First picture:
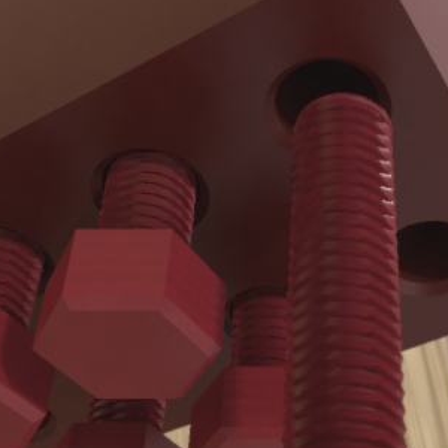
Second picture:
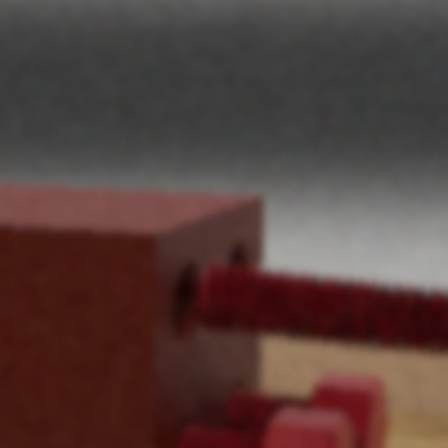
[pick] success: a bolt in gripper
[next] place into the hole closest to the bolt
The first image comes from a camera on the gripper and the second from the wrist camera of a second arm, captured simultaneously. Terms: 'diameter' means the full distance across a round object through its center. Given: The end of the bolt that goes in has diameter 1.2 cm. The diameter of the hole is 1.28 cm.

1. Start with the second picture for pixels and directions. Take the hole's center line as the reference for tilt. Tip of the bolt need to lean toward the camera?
No

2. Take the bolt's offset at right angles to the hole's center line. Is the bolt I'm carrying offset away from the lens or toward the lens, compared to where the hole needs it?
It's offset away from the lens.

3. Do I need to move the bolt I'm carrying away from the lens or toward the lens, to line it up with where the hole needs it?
I need to move it toward the lens.

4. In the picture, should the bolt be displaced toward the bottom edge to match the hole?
Yes

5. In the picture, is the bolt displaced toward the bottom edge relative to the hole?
No

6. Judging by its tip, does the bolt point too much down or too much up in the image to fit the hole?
up

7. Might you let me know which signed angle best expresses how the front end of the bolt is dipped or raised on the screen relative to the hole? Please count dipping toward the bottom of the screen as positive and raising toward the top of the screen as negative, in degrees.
-2°

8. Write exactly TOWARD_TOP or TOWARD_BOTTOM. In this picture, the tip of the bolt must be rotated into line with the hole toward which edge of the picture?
TOWARD_BOTTOM
